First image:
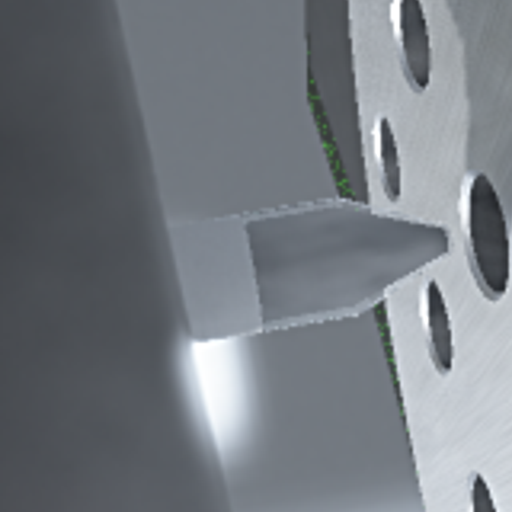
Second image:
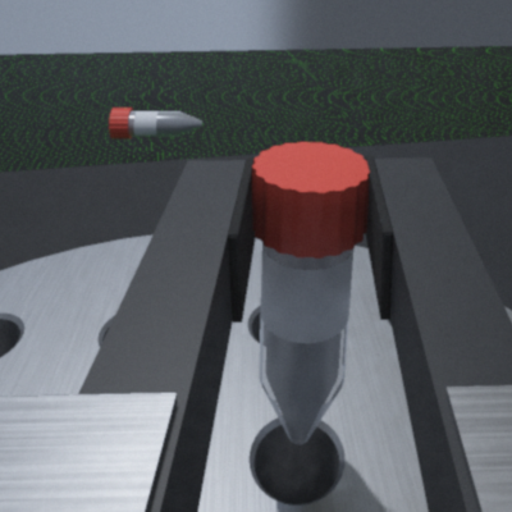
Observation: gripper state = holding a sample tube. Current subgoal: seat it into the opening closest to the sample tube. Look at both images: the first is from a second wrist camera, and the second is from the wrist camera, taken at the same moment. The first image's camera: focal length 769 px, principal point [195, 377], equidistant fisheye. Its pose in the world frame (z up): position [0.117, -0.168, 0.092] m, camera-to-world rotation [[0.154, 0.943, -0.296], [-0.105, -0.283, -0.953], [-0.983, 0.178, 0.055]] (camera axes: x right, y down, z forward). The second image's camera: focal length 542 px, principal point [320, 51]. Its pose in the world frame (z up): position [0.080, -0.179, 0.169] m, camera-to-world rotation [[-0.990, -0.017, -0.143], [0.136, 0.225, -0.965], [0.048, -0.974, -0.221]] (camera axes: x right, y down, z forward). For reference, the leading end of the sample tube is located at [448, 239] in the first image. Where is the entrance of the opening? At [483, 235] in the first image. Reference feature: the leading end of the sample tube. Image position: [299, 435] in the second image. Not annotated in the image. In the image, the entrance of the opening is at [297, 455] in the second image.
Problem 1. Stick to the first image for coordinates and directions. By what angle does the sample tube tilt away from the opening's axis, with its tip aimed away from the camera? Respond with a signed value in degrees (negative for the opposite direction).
0
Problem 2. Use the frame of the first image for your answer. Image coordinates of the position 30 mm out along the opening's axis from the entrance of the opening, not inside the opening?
[311, 263]
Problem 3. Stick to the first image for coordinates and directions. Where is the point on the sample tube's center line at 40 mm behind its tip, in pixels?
[212, 279]
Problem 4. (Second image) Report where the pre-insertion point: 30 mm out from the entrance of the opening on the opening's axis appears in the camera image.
[302, 347]
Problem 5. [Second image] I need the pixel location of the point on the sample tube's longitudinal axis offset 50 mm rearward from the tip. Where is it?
[308, 243]
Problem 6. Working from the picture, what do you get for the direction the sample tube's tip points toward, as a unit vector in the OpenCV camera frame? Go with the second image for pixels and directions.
[-0.05, 0.97, 0.22]
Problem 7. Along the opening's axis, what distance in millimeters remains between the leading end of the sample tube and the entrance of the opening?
6 mm
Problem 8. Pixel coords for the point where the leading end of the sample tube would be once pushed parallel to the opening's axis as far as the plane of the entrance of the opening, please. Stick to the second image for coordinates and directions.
[297, 456]
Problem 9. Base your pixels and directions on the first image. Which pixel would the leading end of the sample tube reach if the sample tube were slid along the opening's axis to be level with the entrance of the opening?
[483, 234]
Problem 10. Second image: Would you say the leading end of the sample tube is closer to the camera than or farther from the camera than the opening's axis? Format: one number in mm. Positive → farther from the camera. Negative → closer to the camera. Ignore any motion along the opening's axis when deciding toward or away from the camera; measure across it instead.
0
